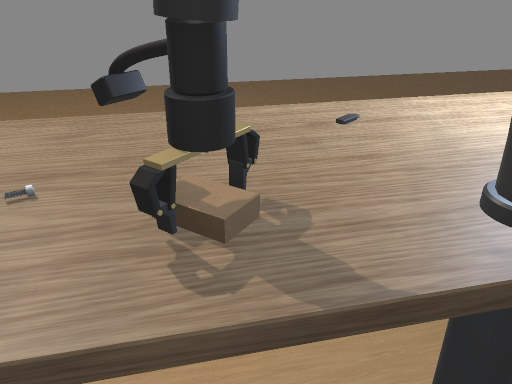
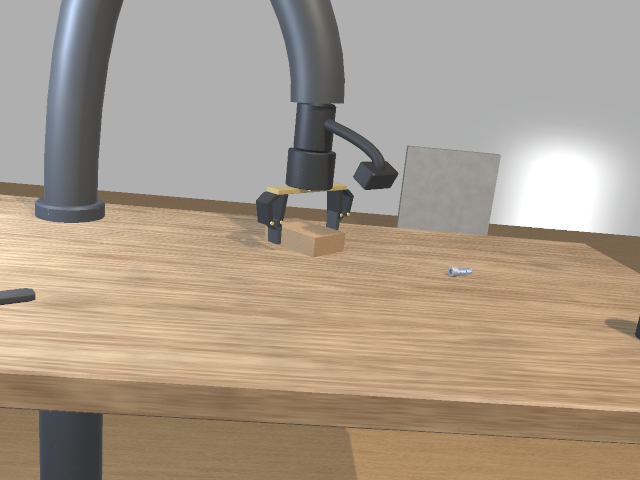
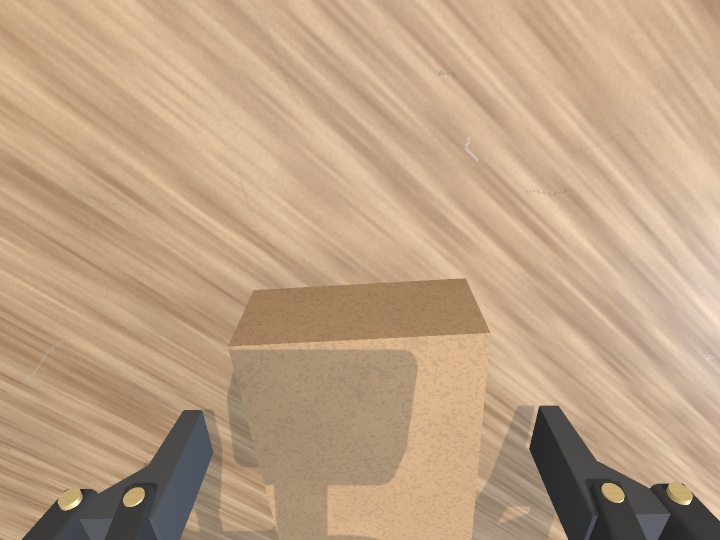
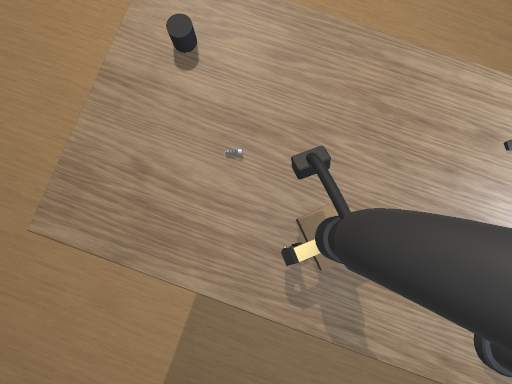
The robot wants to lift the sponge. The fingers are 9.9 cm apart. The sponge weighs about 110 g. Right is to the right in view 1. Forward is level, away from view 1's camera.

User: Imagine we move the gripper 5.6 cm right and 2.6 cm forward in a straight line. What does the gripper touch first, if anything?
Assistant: The sponge
